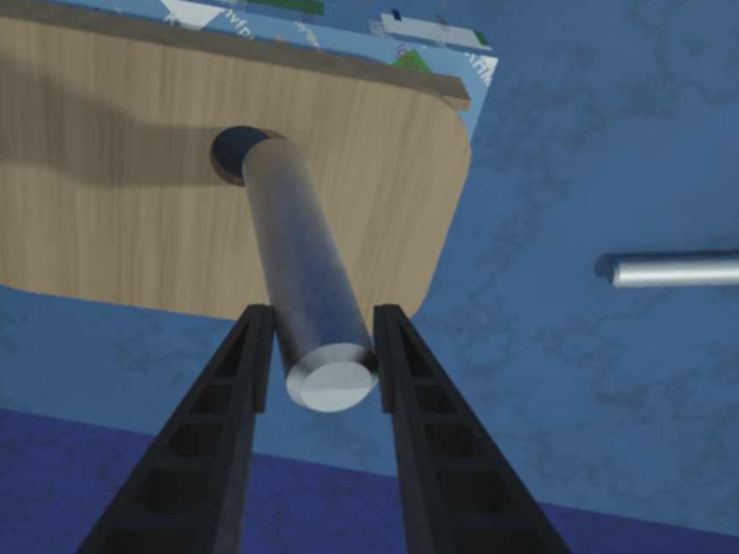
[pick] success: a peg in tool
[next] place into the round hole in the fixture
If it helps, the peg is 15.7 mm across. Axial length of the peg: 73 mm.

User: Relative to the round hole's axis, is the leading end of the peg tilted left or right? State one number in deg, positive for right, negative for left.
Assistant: -11.7
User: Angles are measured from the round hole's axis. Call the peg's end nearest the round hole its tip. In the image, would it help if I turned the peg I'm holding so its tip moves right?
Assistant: Yes
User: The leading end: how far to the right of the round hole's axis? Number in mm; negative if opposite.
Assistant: +7.3
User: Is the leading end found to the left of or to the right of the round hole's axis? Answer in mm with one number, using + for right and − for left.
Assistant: +7.3
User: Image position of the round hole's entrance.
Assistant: (244, 157)
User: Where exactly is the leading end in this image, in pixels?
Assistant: (273, 163)
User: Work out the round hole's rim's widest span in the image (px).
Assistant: 70
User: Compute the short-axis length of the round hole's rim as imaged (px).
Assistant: 61
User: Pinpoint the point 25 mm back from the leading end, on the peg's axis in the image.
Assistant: (289, 219)
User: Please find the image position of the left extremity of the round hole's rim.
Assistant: (209, 151)
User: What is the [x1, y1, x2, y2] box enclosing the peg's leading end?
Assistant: [249, 141, 296, 183]
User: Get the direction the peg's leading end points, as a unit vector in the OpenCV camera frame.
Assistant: [-0.20, -0.59, 0.78]
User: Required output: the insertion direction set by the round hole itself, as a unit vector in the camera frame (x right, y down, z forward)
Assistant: [0.00, -0.56, 0.83]
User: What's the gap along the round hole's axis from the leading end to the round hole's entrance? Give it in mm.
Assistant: 2.8 mm
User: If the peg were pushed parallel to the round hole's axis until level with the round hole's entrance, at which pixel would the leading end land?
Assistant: (273, 157)
